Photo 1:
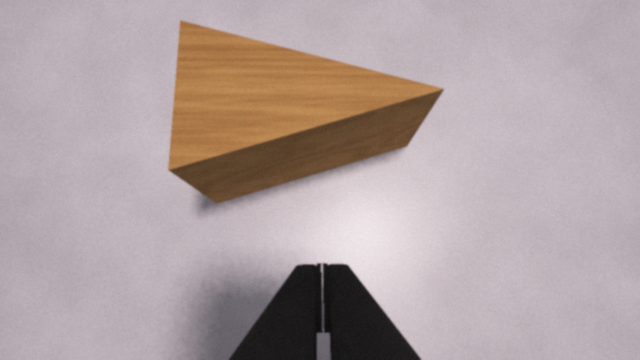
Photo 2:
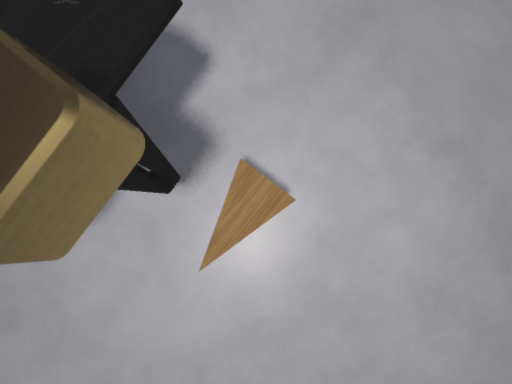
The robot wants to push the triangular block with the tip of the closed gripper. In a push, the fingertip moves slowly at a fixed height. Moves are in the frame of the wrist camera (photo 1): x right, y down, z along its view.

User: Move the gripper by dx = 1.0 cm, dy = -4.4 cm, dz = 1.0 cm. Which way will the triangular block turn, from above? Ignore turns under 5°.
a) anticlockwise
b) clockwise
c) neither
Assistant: a

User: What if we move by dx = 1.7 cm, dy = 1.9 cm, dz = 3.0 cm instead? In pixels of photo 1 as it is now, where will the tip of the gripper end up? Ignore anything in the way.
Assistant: [378, 310]

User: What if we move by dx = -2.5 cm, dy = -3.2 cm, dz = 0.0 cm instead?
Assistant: [211, 125]

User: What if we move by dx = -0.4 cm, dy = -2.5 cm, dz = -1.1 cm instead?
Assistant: [302, 153]

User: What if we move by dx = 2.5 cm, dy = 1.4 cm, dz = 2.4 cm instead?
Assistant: [410, 299]
